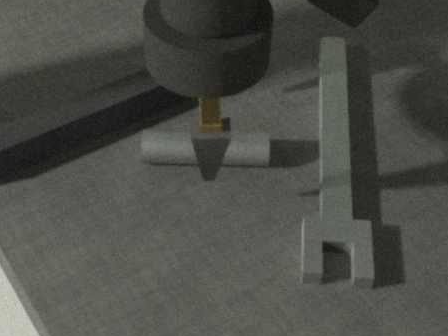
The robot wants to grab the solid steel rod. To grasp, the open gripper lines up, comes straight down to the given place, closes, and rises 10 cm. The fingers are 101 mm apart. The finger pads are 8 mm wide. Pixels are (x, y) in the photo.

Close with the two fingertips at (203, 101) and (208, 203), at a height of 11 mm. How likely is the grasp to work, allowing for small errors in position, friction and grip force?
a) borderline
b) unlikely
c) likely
c
